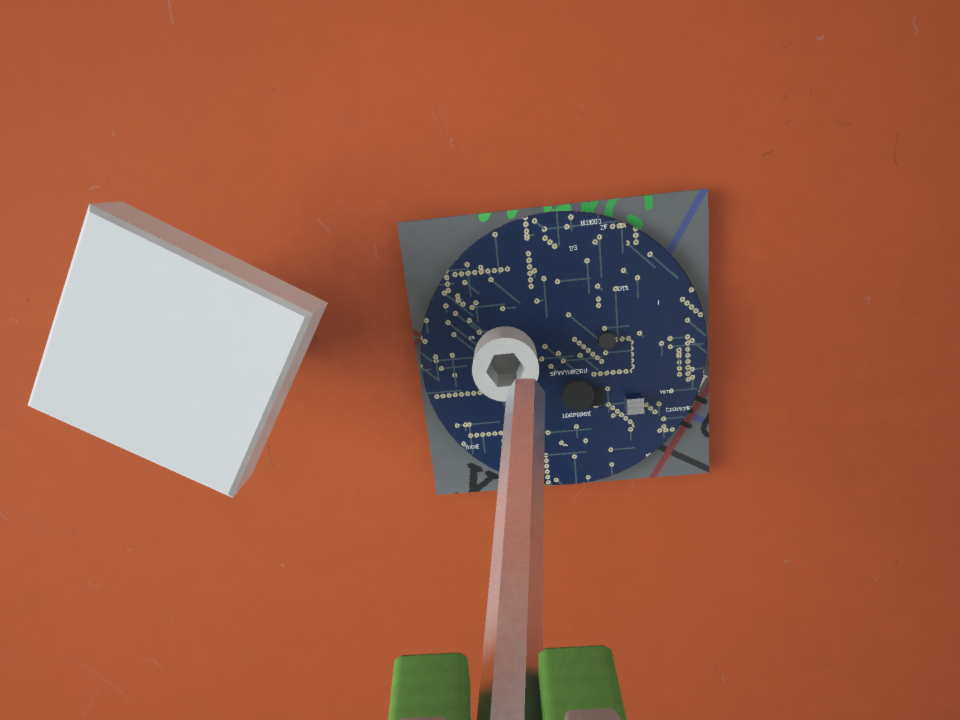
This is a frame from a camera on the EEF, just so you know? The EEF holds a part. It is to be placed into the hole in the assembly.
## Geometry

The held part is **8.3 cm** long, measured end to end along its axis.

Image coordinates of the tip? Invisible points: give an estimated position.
(525, 390)
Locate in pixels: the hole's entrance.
(505, 370)
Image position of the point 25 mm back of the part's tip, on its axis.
(521, 476)
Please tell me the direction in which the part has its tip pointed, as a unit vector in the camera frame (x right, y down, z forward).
[0.09, -0.57, 0.82]
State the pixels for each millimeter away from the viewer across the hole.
4.2
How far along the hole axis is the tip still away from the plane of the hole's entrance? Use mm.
10.2 mm
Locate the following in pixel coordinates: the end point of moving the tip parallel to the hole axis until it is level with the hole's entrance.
(524, 375)
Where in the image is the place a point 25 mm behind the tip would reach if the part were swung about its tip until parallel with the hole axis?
(530, 440)
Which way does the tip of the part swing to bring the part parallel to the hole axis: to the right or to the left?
Left
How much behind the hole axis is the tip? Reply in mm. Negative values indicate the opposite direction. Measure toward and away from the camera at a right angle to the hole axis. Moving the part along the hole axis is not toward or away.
1.5
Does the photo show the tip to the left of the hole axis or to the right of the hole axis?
Right
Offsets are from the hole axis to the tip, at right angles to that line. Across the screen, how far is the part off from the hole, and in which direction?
4.1 mm to the right
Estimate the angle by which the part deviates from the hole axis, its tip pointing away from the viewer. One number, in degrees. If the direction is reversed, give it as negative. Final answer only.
-18
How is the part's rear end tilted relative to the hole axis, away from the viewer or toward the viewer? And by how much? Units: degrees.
18° away
